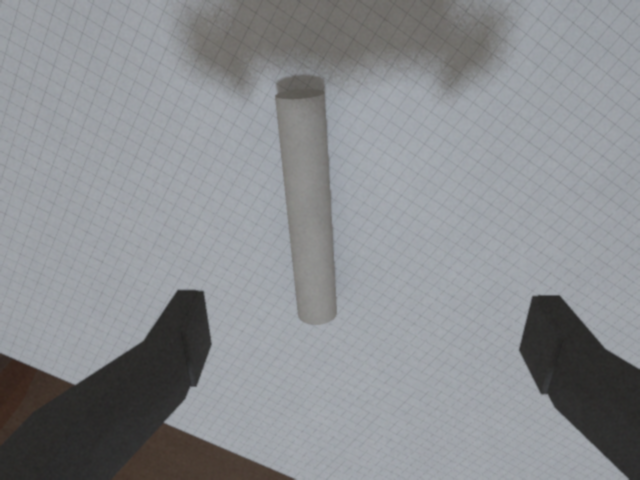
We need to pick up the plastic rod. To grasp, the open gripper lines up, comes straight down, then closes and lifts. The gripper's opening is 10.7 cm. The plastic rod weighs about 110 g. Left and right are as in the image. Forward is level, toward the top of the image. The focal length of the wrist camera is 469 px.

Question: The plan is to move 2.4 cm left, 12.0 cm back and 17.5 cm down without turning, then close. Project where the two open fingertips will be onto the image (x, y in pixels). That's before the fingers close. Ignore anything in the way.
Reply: [249, 303] and [384, 305]

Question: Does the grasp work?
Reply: Yes.
